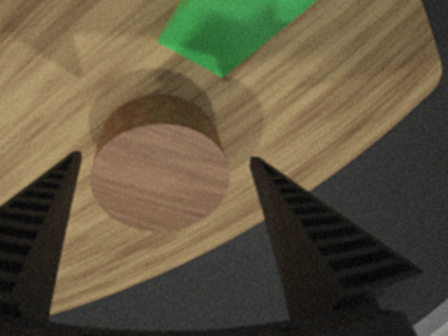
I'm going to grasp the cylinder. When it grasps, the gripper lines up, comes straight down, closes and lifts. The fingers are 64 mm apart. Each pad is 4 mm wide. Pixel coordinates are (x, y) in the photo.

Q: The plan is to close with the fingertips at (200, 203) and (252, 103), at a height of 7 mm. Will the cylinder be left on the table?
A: Yes.
